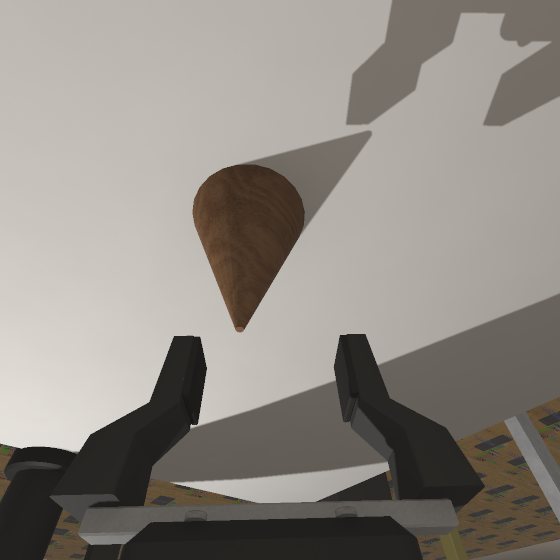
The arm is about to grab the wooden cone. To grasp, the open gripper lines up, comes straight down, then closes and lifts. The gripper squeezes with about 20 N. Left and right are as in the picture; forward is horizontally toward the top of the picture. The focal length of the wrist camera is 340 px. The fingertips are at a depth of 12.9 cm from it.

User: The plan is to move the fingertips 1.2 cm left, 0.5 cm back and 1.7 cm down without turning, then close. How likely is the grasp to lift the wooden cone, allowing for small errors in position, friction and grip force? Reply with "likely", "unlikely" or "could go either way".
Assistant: could go either way

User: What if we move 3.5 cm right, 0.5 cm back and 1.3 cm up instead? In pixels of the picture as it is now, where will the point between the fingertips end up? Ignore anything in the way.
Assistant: [368, 388]

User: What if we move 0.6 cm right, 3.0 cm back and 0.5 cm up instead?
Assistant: [286, 403]
